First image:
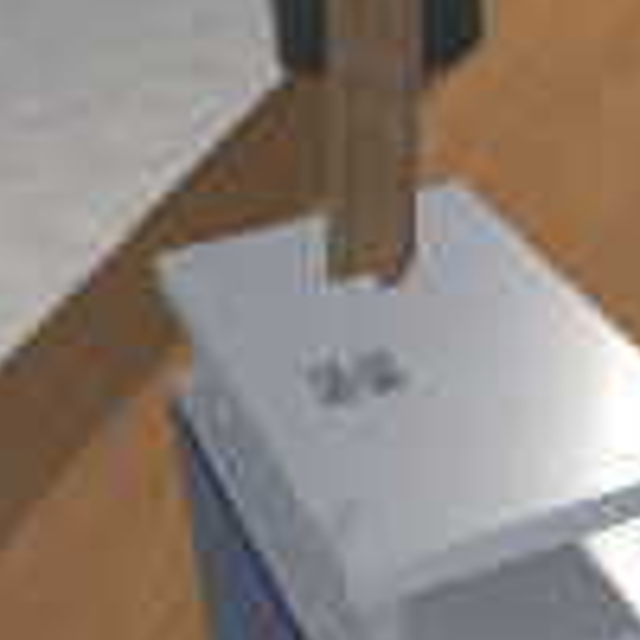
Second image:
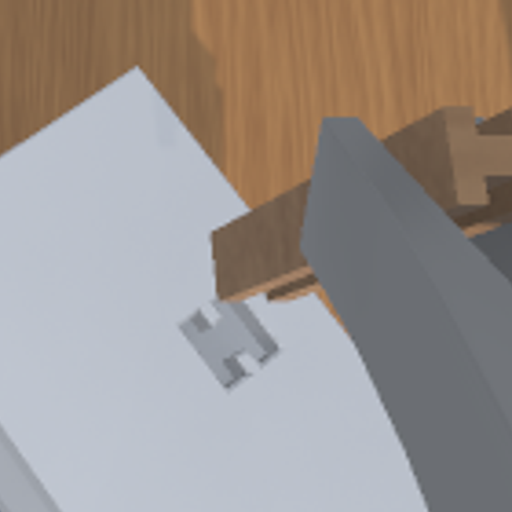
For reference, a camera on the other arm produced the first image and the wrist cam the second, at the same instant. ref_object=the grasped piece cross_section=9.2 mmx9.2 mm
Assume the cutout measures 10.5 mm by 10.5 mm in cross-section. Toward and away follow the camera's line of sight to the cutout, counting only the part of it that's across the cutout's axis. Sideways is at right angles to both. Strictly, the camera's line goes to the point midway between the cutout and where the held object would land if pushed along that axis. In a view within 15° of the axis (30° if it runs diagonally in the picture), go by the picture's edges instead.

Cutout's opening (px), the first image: x=354, y=375
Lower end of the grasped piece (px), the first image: x=370, y=269
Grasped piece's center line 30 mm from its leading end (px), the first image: x=375, y=37
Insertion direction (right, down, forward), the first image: [0.07, 0.90, 0.44]
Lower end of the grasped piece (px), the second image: x=248, y=267
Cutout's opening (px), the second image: x=231, y=336
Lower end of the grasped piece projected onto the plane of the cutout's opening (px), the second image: x=190, y=295
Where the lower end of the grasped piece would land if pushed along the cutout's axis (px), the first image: x=384, y=401

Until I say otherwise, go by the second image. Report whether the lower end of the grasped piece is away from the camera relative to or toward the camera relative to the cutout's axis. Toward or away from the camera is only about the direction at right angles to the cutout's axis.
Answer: Toward

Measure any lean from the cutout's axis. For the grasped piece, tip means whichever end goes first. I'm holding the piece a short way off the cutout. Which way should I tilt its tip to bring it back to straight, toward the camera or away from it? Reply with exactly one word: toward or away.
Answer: toward

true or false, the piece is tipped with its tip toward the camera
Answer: false

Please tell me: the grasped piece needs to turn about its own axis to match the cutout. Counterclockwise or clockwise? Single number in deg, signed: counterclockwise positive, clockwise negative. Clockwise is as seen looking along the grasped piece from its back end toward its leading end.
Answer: +33

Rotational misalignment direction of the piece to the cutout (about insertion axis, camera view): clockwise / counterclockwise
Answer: clockwise

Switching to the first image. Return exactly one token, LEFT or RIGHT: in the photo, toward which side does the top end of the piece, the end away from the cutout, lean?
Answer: RIGHT

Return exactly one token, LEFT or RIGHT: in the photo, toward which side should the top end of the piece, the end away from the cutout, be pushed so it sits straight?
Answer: LEFT
